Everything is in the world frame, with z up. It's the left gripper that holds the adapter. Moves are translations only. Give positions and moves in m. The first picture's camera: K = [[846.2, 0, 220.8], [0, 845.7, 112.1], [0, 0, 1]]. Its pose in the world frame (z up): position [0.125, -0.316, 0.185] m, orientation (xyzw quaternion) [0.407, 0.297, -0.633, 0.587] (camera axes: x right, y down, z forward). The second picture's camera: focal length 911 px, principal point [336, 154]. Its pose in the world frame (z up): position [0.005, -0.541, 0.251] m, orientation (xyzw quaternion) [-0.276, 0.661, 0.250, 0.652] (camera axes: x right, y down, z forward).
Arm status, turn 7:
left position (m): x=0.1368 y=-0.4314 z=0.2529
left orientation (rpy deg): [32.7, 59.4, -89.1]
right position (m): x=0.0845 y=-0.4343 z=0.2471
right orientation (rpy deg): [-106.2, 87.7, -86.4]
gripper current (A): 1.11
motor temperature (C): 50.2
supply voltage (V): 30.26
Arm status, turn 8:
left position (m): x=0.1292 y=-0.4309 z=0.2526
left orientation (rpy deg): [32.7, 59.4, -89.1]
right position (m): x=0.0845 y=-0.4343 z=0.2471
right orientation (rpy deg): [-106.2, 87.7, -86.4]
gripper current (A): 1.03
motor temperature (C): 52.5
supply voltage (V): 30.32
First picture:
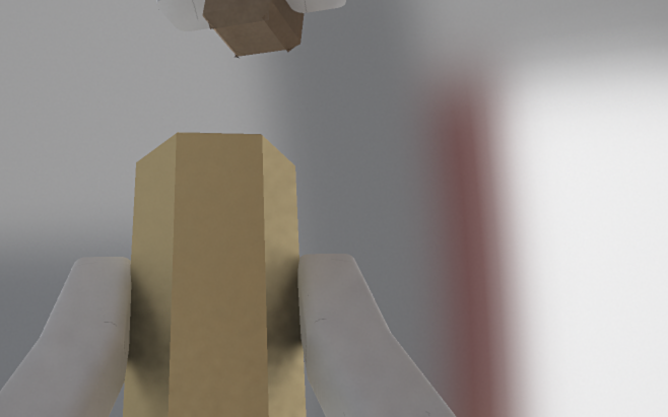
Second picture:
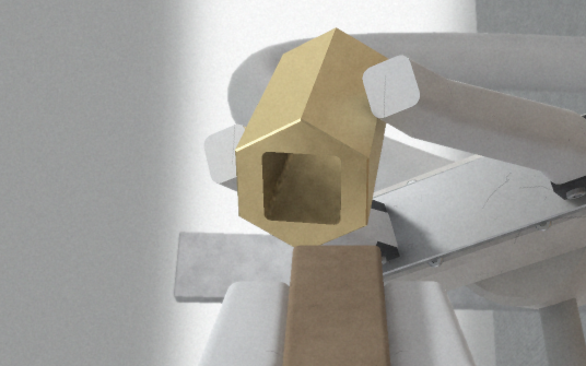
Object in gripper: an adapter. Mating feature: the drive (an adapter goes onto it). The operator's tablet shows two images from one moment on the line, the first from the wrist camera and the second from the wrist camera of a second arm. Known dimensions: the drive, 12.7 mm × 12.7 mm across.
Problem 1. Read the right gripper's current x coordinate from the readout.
0.0845
